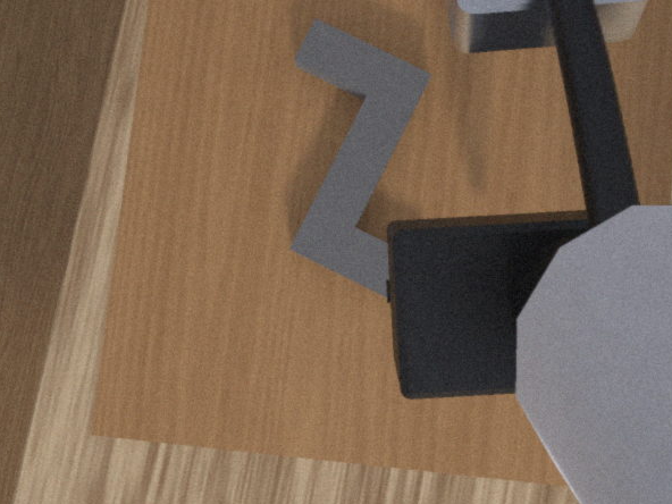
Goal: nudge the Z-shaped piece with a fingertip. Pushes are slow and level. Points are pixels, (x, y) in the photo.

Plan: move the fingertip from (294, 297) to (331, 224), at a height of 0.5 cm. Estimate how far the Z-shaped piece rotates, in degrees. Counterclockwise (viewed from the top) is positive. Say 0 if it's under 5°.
0
